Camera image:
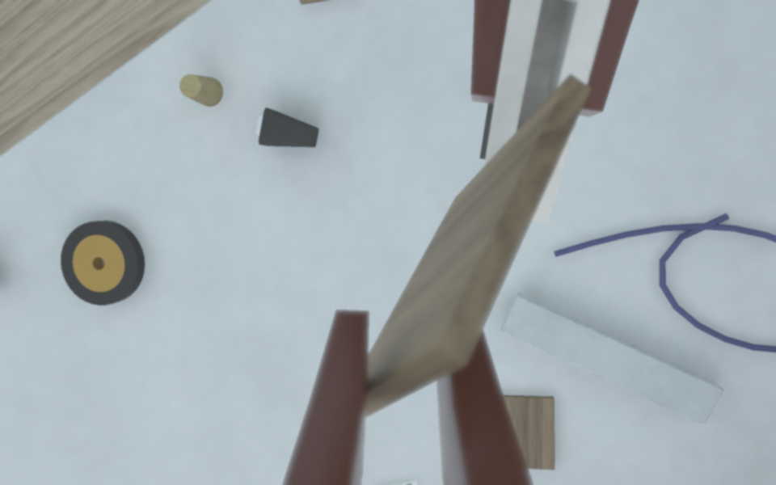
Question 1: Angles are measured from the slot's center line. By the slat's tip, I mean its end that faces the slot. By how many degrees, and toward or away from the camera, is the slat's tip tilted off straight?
8 degrees, toward the camera.
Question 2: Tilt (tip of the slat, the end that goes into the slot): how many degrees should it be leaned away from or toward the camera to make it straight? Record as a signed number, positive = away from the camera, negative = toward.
8°
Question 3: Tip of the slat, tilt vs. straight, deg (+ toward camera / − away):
8°
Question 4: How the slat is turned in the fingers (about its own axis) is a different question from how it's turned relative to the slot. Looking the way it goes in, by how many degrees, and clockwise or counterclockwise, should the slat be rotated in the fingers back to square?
It should be rotated 20° counterclockwise back to square.
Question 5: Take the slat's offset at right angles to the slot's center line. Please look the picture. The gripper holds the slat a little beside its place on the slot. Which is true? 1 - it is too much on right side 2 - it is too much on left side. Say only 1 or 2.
2
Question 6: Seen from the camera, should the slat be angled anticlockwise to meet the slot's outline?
Yes
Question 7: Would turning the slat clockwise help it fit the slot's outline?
No.
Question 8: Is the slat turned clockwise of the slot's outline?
Yes.
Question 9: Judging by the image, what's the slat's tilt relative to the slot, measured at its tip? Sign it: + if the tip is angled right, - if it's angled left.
15°
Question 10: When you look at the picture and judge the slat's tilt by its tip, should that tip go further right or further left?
The tip should go further left.
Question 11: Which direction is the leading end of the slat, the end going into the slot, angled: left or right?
right
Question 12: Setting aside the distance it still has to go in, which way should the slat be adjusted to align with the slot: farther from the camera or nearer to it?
Nearer
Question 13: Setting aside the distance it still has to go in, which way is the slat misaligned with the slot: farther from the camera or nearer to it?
Farther
